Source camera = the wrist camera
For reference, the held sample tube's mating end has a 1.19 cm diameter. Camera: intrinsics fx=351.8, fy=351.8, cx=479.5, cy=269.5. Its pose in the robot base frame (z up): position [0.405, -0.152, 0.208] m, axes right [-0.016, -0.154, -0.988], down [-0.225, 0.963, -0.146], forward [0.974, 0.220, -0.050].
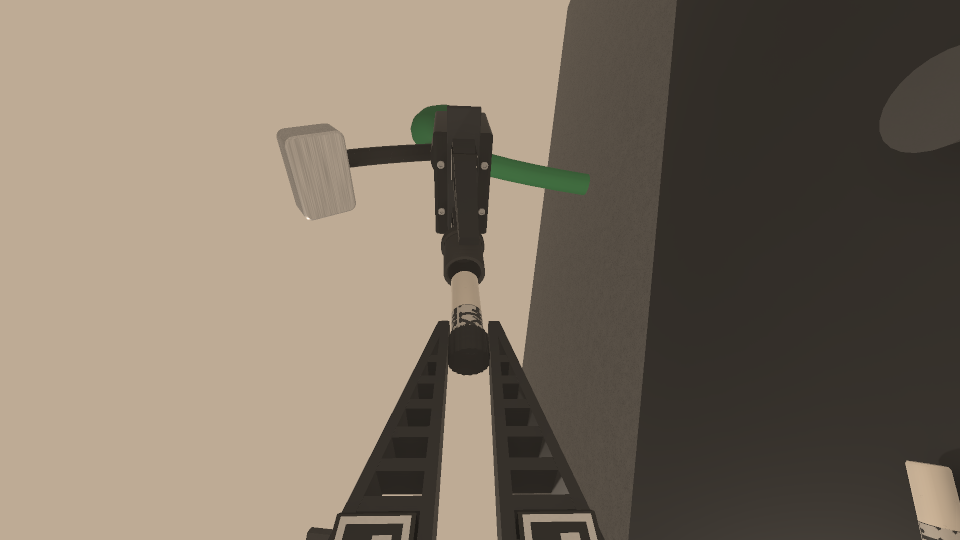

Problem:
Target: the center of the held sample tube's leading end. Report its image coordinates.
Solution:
x=464, y=280

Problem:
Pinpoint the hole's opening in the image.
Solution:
x=464, y=273

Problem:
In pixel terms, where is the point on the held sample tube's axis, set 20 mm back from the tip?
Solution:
x=466, y=311

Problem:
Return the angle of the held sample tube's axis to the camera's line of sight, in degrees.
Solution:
39

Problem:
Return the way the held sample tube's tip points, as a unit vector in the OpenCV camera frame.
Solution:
[-0.07, -0.60, 0.79]

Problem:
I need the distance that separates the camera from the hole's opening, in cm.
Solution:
16.7 cm

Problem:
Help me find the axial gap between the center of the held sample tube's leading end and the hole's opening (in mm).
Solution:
9.7

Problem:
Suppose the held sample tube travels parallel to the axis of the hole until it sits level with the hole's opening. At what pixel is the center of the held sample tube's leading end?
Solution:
x=463, y=267

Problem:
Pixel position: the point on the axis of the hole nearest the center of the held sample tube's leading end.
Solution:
x=465, y=286

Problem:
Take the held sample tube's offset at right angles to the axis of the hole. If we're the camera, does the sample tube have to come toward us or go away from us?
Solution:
away from us

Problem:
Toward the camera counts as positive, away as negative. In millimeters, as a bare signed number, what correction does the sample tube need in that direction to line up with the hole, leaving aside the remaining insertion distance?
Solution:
-3.6

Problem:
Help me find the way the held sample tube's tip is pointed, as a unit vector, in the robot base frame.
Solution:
[0.91, -0.40, 0.12]

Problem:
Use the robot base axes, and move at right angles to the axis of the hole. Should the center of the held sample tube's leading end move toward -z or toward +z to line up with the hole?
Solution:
-z

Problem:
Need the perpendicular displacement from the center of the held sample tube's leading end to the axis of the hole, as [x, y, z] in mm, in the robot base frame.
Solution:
[1.5, 3.2, -0.8]
